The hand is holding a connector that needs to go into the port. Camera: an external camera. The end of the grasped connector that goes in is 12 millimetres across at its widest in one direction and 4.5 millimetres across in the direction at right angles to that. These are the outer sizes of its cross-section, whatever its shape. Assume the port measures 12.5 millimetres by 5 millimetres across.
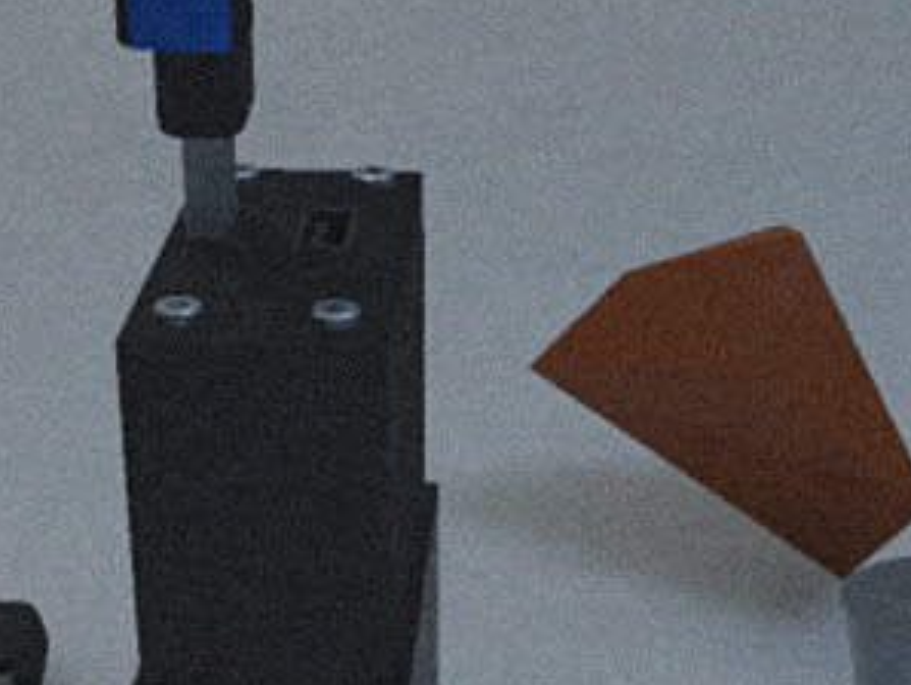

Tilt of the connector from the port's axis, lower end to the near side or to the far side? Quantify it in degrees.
0°

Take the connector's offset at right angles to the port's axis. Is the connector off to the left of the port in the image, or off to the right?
It's off to the left.

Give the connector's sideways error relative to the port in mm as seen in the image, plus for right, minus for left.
-12.5 mm

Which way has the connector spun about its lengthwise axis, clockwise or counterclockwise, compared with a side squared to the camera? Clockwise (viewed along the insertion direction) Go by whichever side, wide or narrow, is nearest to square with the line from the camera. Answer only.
Clockwise

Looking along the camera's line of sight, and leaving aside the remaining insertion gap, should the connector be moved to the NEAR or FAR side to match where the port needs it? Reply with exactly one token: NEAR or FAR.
NEAR

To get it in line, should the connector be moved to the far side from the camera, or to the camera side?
To the camera side, 2.0 mm.

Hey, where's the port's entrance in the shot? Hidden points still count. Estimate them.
(326, 228)

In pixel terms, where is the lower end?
(213, 223)

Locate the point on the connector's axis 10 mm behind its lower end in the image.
(208, 134)

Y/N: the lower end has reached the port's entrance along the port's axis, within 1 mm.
Yes

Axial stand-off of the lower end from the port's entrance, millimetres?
0.2 mm

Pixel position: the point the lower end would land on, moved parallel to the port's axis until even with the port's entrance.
(213, 225)

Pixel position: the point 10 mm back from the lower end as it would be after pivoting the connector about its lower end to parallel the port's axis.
(208, 134)
